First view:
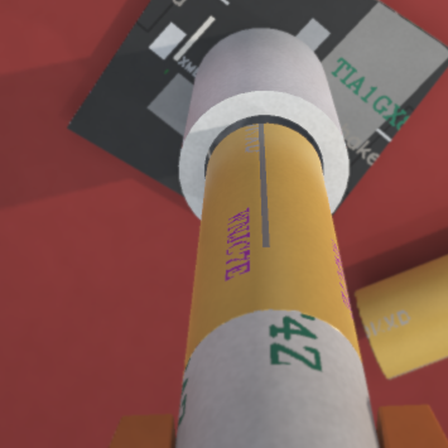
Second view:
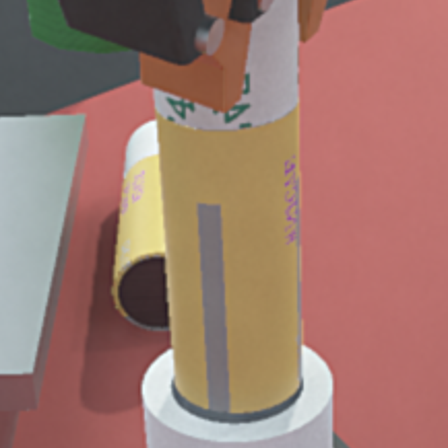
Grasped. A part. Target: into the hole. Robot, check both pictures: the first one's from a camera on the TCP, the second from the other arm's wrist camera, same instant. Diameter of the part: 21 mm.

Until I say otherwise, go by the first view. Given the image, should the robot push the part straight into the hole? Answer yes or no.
Yes. It's lined up and straight, so slide it straight in.
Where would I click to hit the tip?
[264, 175]
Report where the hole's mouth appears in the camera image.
[264, 170]
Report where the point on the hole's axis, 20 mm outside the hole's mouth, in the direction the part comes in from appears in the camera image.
[266, 232]
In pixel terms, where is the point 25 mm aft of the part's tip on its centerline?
[268, 259]
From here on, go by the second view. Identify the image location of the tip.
[238, 376]
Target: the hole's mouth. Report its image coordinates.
[237, 383]
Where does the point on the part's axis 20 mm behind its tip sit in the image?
[233, 272]
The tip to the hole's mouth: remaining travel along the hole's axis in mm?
1.5 mm
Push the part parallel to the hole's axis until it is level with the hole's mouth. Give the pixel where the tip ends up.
[238, 384]
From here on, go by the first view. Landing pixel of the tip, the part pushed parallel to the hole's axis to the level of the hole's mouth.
[264, 171]
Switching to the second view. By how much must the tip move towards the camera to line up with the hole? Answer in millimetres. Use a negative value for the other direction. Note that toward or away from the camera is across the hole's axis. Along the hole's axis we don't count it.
-0.1
